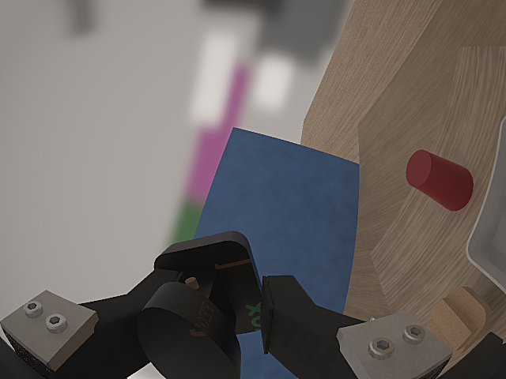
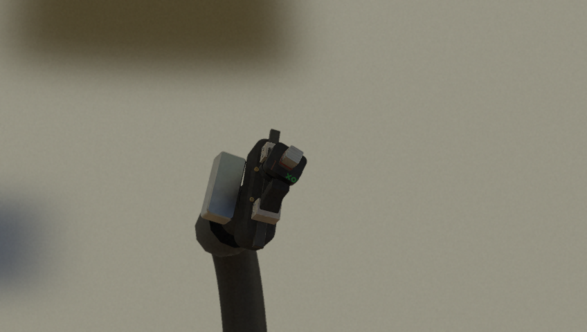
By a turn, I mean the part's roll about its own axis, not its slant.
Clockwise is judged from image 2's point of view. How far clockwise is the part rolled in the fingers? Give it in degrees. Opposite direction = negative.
17
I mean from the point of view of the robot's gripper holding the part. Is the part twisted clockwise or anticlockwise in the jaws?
anticlockwise
